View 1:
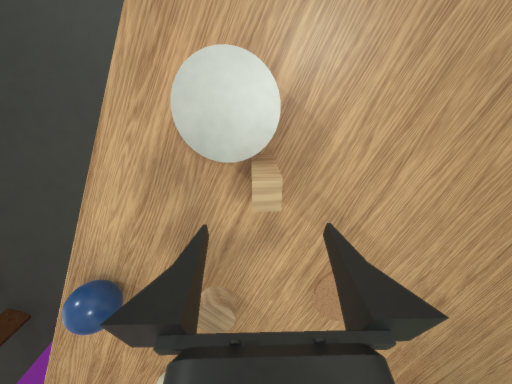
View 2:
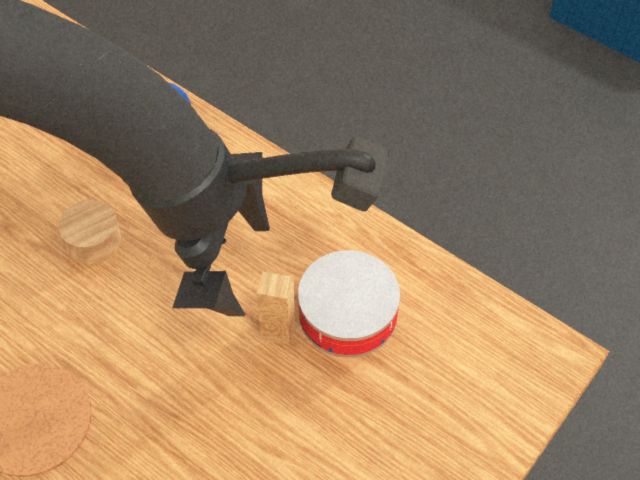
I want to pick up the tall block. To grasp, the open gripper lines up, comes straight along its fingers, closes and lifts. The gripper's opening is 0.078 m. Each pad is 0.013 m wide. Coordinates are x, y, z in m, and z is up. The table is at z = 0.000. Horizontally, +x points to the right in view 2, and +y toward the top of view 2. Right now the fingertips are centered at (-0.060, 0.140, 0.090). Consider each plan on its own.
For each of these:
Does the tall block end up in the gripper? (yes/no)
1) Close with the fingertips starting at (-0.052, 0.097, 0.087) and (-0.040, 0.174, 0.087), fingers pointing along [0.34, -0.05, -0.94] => no
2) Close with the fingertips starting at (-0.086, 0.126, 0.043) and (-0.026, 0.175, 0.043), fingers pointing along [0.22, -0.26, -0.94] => no
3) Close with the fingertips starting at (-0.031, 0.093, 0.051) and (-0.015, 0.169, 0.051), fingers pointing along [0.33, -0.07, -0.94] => yes
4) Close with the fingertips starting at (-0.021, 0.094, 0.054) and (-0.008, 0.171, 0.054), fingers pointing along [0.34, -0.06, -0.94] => yes
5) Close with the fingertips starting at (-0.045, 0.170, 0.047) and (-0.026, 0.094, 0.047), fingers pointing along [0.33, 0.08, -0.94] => yes
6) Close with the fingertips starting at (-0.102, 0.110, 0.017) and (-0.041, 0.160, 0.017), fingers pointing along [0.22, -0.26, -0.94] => no
